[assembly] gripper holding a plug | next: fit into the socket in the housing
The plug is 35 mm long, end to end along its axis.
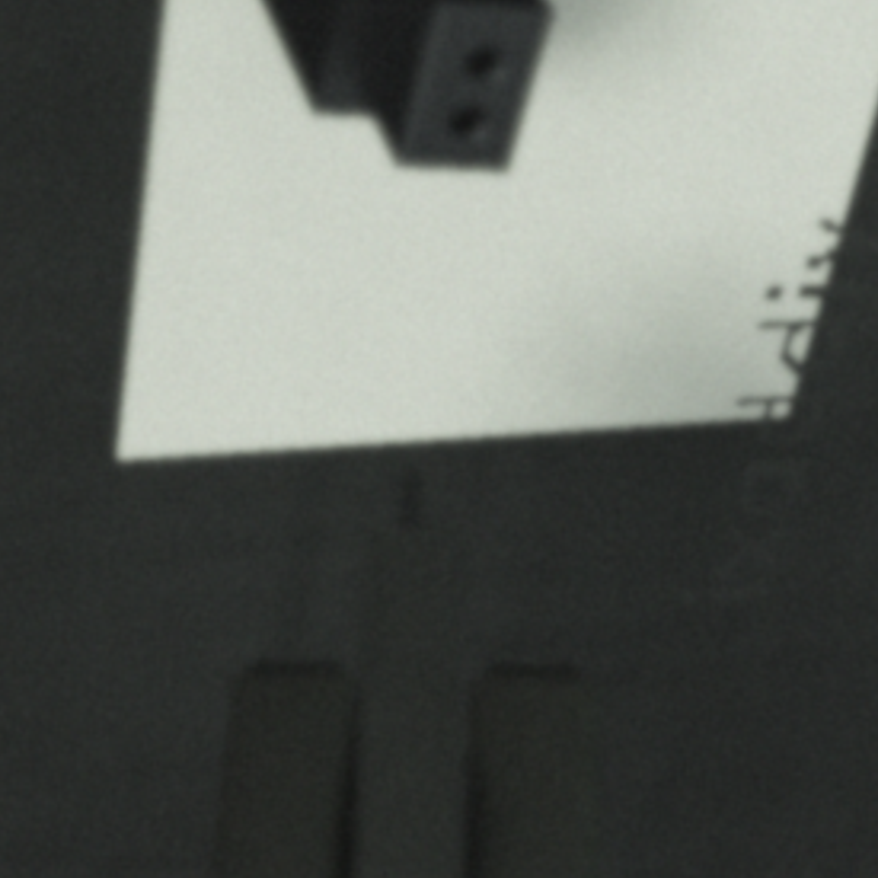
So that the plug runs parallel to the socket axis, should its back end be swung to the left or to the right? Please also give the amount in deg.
12 degrees right
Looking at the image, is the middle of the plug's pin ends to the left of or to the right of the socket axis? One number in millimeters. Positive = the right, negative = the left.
-12.5
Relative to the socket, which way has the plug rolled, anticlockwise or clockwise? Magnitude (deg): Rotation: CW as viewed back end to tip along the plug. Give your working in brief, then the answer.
Across its tip, its midline runs from (398, 504) to (422, 503)
Matched to the socket, that would run from (399, 502) to (422, 506)
So it's rolled about 14° anticlockwise
Answer: 14 degrees anticlockwise
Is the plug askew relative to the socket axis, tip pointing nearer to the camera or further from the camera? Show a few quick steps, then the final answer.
Tip at (410, 504)
20 mm back along its center line: (410, 740)
If it were straight, that would be at (522, 768)
The difference has a component of 59.3 px nearer to the camera
At about 13.61 px/mm, that's 59.3 / 13.61 = 4.4 mm
Its back end leans asin(4.4 / 20) = 13° that way, so its tip points further from the camera
Answer: further
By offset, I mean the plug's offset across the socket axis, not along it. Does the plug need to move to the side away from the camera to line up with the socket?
No
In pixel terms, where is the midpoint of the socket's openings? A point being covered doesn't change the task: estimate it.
(477, 94)
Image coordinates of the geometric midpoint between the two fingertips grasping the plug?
(418, 709)
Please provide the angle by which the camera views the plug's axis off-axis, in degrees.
34
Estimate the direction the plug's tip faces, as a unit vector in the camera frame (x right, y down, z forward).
[-0.04, -0.49, 0.87]
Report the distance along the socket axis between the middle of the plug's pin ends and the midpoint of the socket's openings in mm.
4.1 mm
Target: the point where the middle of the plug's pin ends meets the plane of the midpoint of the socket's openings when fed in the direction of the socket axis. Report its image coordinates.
(390, 456)
